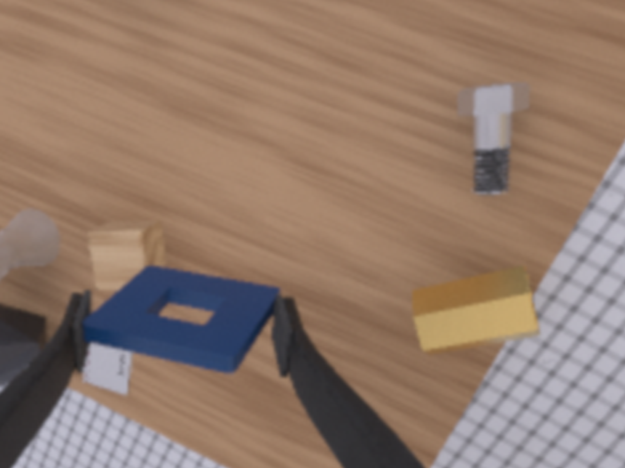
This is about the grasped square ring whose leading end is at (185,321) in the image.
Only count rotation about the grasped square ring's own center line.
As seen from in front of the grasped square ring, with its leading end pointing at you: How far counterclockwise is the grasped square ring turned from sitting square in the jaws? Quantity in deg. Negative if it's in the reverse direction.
22

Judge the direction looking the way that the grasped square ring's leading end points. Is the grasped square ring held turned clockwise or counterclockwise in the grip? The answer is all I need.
clockwise

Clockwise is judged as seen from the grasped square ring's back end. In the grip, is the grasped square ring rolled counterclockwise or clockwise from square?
clockwise
